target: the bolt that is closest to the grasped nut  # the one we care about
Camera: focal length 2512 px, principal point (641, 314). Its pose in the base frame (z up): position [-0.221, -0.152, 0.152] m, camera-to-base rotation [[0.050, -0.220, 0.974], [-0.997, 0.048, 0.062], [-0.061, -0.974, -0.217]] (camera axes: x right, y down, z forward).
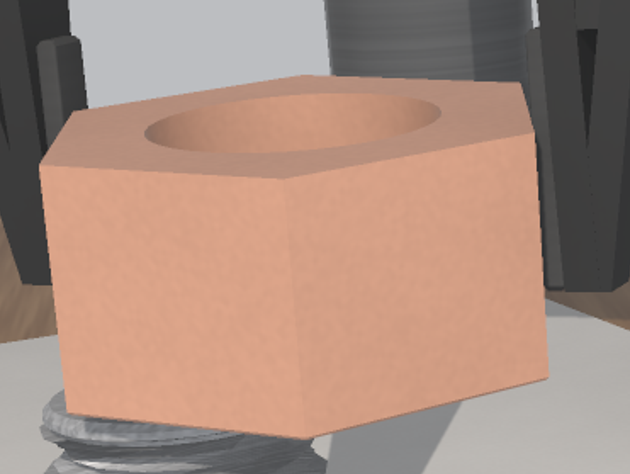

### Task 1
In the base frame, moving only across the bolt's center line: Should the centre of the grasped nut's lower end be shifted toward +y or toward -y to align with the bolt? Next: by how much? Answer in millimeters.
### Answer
12 mm +y
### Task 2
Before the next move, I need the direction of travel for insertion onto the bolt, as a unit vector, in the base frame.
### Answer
[0.00, 0.00, -1.00]
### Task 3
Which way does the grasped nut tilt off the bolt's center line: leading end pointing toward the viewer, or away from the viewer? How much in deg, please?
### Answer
3° away
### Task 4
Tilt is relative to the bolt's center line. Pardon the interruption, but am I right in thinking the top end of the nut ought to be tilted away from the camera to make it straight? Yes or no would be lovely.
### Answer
Yes
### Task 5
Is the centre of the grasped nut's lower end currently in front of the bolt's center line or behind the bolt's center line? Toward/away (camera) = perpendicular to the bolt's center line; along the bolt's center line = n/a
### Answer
In front
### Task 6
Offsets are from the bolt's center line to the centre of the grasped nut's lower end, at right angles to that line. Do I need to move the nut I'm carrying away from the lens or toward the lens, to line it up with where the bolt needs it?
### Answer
I need to move it away from the lens.
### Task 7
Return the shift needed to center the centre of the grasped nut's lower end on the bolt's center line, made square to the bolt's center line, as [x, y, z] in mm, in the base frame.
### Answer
[0.4, 11.9, 0.0]
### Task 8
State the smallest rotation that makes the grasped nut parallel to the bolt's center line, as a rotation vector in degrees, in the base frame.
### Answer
[-1, 3, 0]
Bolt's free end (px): (179, 389)
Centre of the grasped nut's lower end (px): (314, 359)
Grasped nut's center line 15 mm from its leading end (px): (299, 185)
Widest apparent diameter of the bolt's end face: 259 px
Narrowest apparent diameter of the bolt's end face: 59 px
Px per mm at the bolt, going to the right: 12.0
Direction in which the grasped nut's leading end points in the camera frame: [0.05, 0.96, 0.27]
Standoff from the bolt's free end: 2 mm
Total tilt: 3°
